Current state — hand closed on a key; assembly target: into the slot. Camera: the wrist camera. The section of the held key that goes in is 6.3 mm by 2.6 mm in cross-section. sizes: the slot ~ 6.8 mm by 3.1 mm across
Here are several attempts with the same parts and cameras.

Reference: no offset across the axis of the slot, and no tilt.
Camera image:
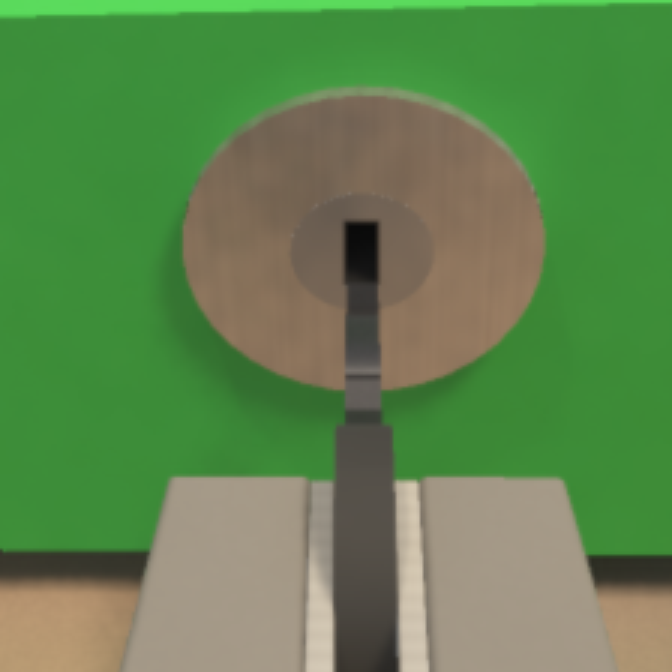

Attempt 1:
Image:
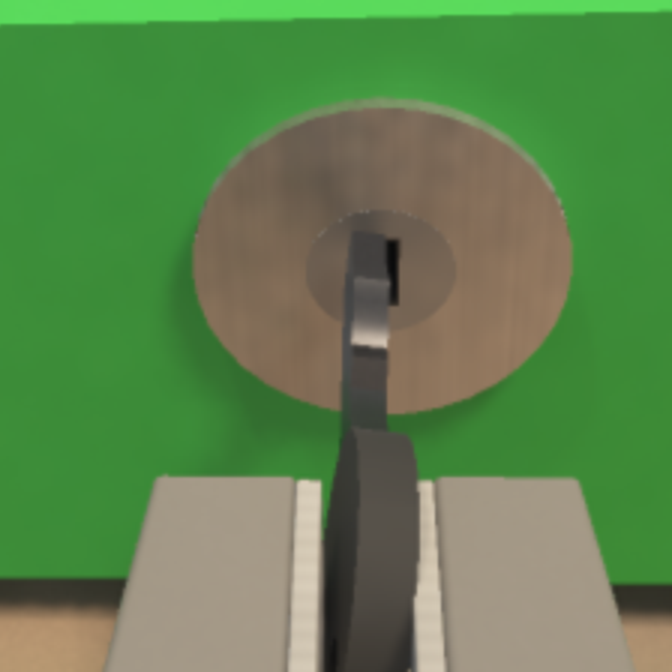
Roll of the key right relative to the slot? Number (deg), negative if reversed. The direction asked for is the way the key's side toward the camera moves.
+10
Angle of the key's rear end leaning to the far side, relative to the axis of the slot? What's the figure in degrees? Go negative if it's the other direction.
+12
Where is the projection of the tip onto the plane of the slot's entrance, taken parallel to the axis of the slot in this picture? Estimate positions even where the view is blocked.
(366, 232)
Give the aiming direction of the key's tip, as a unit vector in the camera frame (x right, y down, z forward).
[0.07, -0.70, 0.71]

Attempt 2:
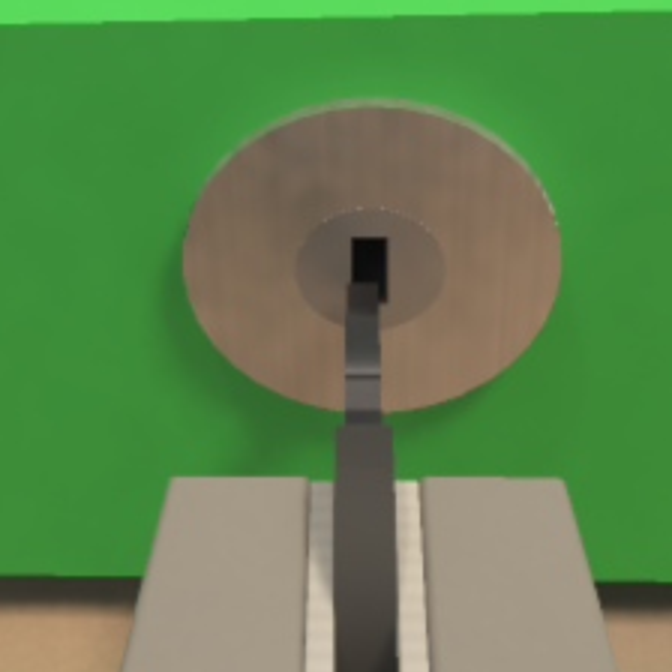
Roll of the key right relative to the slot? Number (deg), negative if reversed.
0
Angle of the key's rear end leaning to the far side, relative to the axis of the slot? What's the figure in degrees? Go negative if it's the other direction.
0
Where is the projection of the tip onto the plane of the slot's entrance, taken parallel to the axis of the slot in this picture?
(362, 287)
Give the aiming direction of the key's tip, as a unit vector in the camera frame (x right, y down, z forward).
[0.06, -0.54, 0.84]

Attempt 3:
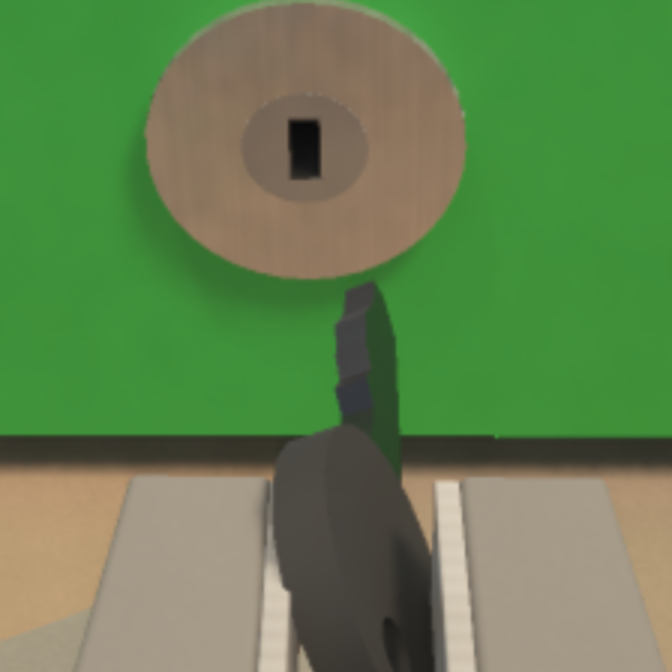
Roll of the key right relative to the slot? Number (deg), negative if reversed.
-25
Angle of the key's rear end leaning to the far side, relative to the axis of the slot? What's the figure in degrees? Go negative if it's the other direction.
0
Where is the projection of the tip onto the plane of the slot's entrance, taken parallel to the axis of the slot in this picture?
(362, 148)
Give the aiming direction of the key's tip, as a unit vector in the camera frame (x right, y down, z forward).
[0.06, -0.54, 0.84]

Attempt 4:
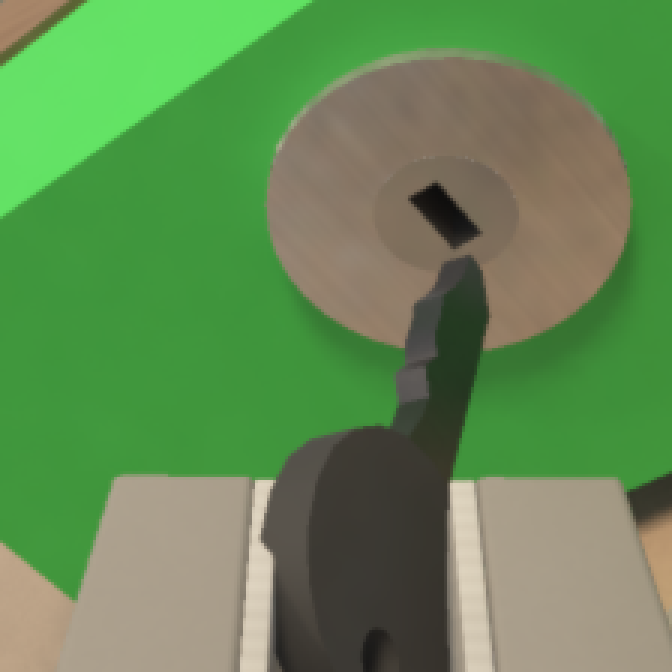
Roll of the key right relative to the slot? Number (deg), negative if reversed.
+6
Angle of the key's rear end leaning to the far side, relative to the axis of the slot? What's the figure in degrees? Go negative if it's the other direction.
+5
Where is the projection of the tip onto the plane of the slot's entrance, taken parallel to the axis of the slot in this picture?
(461, 204)
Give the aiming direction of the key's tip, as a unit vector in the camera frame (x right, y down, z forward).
[0.28, -0.63, 0.73]

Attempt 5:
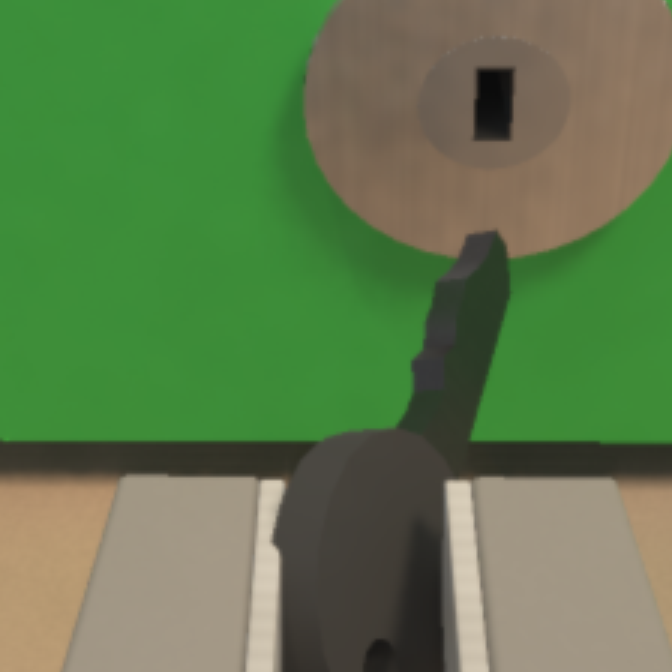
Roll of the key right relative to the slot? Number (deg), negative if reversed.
-27
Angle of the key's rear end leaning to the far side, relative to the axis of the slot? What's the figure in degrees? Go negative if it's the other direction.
+11
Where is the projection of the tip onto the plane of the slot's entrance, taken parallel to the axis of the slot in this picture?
(477, 174)
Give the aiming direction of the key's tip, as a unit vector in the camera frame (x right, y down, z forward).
[0.33, -0.70, 0.63]

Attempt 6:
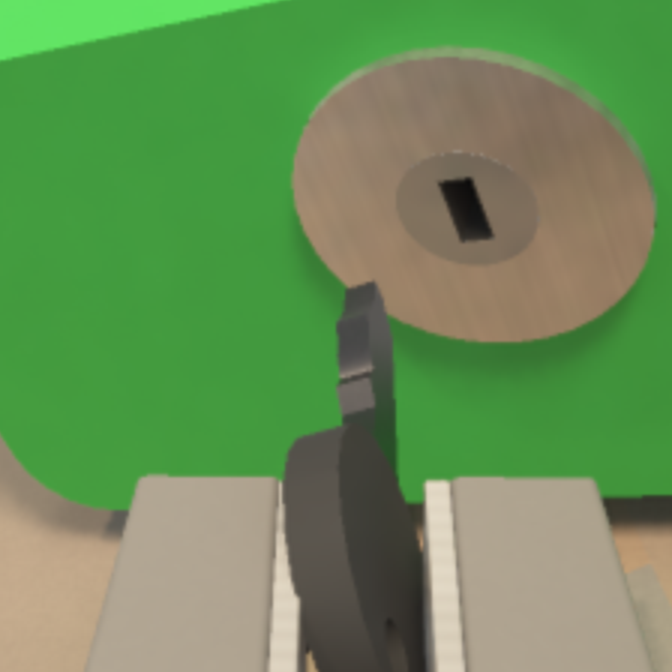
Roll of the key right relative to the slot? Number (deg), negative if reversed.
-1
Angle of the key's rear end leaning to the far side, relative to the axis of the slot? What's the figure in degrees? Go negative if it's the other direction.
-9
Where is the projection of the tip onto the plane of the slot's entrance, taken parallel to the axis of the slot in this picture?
(390, 217)
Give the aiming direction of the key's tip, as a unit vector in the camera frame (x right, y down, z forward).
[0.06, -0.54, 0.84]

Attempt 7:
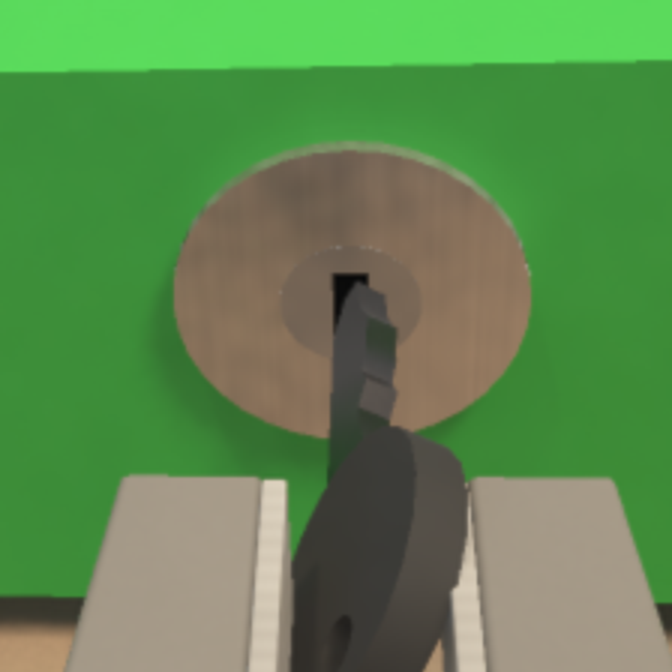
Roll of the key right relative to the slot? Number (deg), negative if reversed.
+29
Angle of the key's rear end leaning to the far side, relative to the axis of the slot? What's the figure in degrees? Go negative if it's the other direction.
0
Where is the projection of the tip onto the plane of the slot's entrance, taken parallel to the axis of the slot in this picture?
(365, 265)
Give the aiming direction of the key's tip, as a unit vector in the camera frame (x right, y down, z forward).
[0.07, -0.53, 0.84]
